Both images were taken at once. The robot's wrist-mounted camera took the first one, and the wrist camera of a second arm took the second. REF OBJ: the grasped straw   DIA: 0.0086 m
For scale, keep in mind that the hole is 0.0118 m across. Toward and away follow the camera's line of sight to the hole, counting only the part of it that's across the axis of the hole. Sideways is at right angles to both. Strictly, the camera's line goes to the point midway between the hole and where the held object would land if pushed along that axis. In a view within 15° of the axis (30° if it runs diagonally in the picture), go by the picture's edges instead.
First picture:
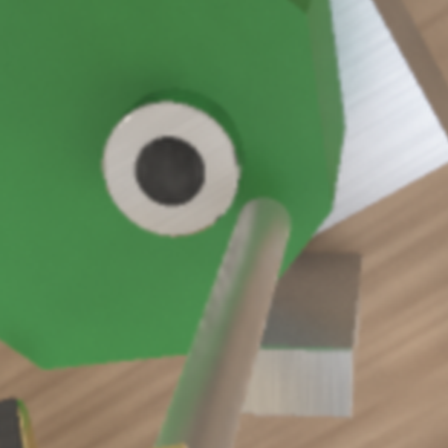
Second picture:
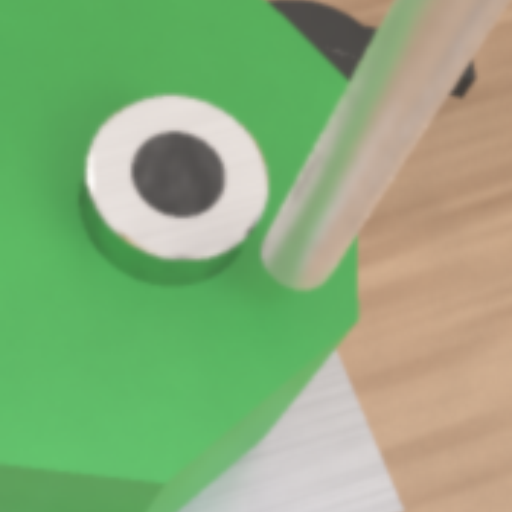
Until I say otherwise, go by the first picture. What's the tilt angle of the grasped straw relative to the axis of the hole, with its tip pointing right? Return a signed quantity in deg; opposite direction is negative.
1

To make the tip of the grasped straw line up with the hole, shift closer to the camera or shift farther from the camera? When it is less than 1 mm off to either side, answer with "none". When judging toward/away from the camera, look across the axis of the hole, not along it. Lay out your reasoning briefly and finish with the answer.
The first picture: tip at (264,223), hole at (170,171)
The second picture: tip at (297,255), hole at (178,174)
Let g be the gap along the axis, d the offset away from the first picture's camera, and s the offset to the right in the first picture
s ≈ 17.3 mm
In the first picture it looks 0.6 mm out along the axis: 0.31 g + 0.94 d - 0.1 s = 0.6
In the second picture it looks -3.5 mm out along the axis: 0.44 g - 0.88 d - 0.17 s = -3.5
Solving: g = 2.2 mm, d = 1.7 mm
Answer: closer

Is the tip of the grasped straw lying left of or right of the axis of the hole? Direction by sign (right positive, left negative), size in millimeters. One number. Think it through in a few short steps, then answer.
Tip at (264,223), hole at (170,171)
Gap along the axis ≈ 2.0 mm
Pushed straight in, it lands at (265,219)
Its miss has a component of 106.2 px right
Scale that way ≈ 6.15 px/mm
Offset = 106.2 / 6.15 = 17.3 mm
Answer: 17.3

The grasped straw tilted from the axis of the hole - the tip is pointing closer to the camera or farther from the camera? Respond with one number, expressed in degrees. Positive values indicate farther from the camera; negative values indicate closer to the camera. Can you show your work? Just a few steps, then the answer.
Tip at (264,223)
50 mm back along its center line: (231,329)
If it were straight, that would be at (232,339)
The difference has a component of 9.4 px closer to the camera
At about 6.83 px/mm, that's 9.4 / 6.83 = 1.4 mm
Its back end leans asin(1.4 / 50) = 2° that way, so its tip points farther from the camera
Answer: 2

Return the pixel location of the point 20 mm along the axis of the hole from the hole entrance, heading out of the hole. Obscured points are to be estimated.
(151,209)

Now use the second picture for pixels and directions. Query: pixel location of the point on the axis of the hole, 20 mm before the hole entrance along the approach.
(208,101)

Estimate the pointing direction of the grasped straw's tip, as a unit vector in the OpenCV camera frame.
[-0.03, 0.49, 0.87]

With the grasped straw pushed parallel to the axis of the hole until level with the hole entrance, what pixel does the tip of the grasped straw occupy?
(293,262)
